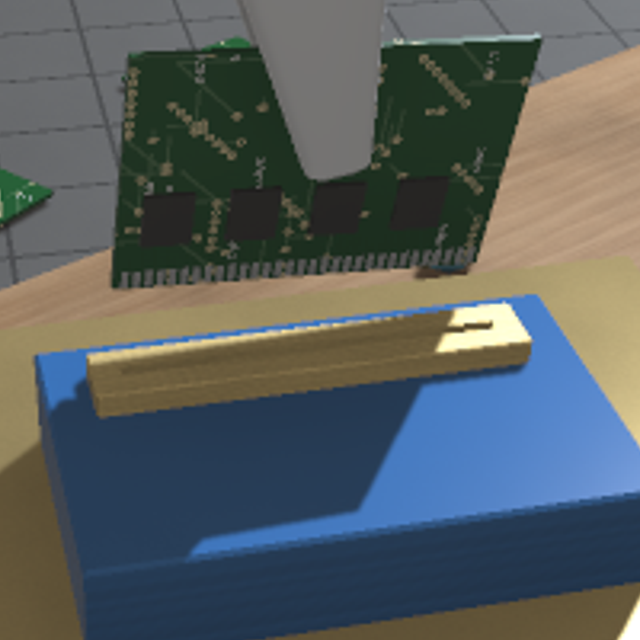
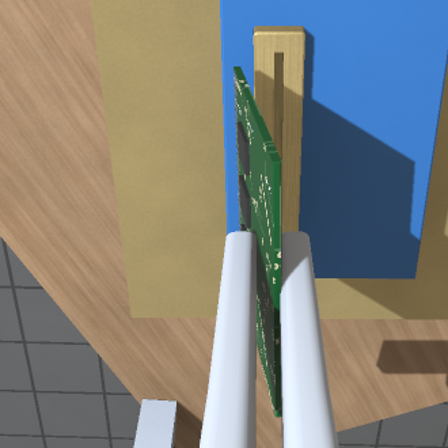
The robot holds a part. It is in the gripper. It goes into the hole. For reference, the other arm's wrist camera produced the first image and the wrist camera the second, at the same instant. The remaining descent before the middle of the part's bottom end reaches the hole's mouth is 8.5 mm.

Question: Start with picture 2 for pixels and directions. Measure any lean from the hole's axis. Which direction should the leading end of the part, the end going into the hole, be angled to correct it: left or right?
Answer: right
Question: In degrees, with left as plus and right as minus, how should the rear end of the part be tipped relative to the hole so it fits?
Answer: +11°
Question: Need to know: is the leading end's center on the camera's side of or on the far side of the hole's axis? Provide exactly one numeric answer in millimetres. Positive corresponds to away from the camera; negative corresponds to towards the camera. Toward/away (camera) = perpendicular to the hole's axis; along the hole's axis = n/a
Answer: 0.3
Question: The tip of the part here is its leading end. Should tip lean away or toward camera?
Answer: toward
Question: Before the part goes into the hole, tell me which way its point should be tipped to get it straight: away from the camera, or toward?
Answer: Toward
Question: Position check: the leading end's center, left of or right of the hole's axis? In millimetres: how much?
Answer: 9.5 mm left
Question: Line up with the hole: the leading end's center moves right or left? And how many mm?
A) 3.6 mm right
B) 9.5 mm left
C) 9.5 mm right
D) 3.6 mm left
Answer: C
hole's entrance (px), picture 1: (310, 347)
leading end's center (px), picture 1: (296, 274)
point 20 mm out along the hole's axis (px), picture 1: (315, 244)
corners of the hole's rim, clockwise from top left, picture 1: (122, 366), (488, 320), (493, 328), (124, 374)
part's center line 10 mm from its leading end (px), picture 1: (305, 228)
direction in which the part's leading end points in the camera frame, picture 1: [-0.09, 0.66, 0.75]
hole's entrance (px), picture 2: (277, 163)
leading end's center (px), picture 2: (240, 182)
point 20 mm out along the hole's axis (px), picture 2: (278, 209)
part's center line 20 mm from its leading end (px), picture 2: (254, 227)
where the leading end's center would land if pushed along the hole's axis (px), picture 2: (241, 164)
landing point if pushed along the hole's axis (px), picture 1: (295, 316)
